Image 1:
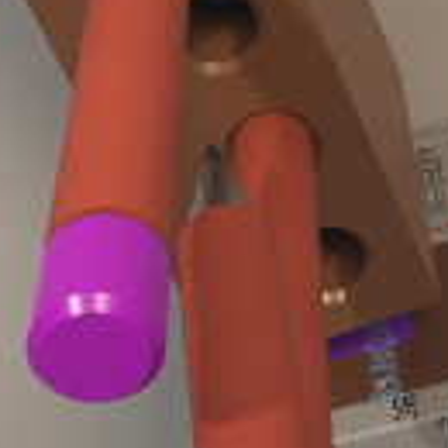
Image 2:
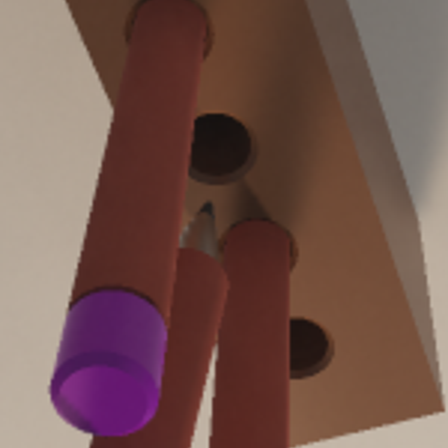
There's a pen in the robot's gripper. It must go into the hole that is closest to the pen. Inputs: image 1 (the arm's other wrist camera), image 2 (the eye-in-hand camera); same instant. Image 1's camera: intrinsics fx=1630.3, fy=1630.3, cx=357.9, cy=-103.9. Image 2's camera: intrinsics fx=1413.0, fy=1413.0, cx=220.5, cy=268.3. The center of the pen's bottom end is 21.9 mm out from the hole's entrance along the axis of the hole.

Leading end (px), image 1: (212, 146)
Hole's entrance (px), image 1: (215, 29)
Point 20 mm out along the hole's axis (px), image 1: (212, 113)
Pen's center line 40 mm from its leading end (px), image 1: (244, 380)
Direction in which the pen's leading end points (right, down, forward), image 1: [-0.16, -0.40, 0.90]
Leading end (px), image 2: (208, 204)
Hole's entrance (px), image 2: (215, 148)
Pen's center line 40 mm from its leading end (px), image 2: (158, 384)
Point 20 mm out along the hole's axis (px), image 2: (208, 217)
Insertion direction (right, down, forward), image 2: [0.04, -0.55, 0.83]
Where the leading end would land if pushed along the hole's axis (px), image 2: (216, 129)
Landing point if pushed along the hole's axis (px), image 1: (215, 52)

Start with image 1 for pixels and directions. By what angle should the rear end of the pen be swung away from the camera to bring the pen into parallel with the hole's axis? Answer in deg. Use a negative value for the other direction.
0

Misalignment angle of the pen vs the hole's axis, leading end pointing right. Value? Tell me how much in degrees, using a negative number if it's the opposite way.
-5

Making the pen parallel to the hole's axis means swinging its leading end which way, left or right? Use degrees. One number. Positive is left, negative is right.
-5

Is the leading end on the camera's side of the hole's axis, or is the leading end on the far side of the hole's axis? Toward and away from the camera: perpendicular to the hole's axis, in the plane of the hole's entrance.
Far side

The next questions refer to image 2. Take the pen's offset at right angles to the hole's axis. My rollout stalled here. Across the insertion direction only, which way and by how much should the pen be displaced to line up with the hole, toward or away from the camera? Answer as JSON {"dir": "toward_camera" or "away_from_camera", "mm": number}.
{"dir": "away_from_camera", "mm": 3.3}

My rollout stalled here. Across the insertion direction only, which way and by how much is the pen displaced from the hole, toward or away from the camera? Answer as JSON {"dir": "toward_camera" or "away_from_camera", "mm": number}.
{"dir": "toward_camera", "mm": 3.3}
